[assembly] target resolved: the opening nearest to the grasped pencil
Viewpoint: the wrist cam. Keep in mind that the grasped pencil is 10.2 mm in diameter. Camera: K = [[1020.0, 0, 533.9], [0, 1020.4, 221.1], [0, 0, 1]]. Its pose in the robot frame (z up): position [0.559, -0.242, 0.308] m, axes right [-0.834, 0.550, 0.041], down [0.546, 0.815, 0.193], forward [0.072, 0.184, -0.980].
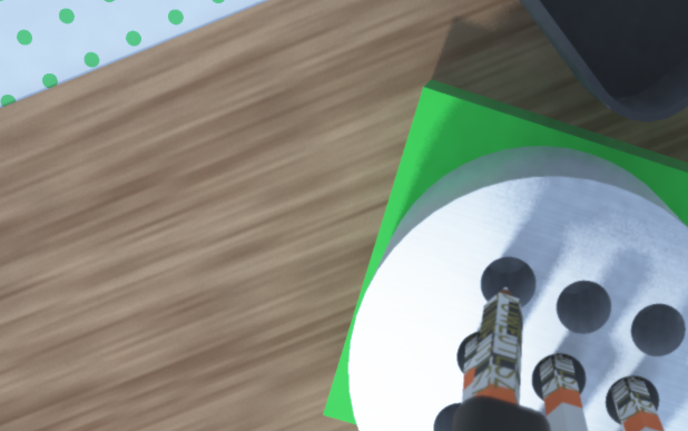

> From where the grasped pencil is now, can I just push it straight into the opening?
No. Tilt the grasped pencil's rear end 3 degrees right and 9 degrees up in the image, pivoting on its leading end. Then push it straight in.
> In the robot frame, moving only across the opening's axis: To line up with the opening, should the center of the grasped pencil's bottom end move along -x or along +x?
-x
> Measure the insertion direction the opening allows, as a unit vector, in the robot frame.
[0.00, 0.00, -1.00]
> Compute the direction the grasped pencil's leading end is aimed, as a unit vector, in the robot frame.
[-0.12, -0.10, -0.99]
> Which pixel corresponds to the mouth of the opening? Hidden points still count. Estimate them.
(508, 284)
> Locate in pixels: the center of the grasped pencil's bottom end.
(505, 289)
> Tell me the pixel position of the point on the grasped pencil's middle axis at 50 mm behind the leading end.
(497, 385)
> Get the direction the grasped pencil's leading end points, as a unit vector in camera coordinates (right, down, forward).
[0.01, -0.34, 0.94]
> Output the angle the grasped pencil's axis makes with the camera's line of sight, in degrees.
24 degrees
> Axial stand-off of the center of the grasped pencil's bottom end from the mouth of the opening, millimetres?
Can't tell exactly when looking along the axis: about 0 to 19 mm. A side view would settle it.
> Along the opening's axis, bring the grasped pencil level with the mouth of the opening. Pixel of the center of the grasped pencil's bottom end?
(505, 286)
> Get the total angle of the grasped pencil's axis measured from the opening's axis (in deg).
9 degrees
